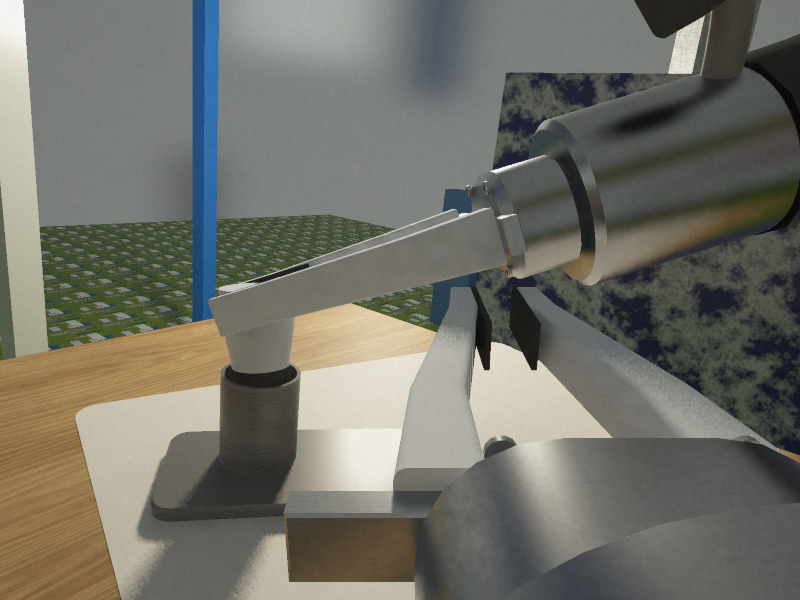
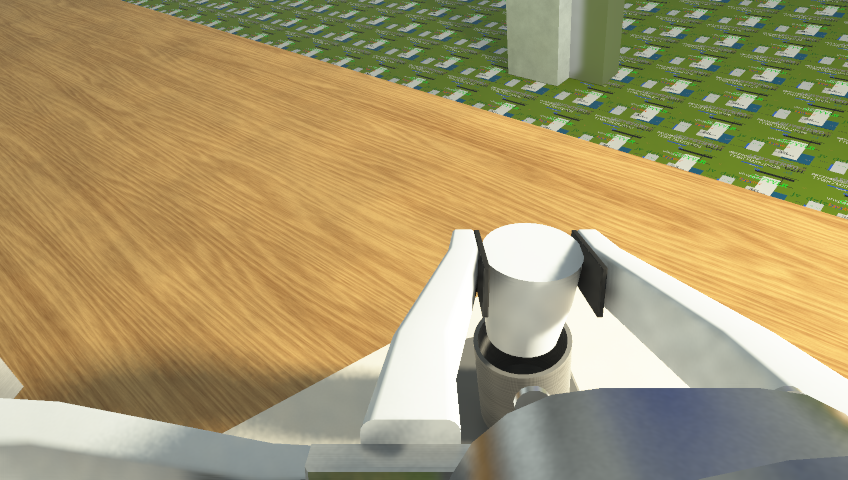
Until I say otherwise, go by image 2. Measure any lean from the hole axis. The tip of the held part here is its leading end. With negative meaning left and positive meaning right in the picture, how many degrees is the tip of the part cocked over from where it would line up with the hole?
-6°
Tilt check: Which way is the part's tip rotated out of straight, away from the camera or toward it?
The tip is rotated 6° toward the camera.
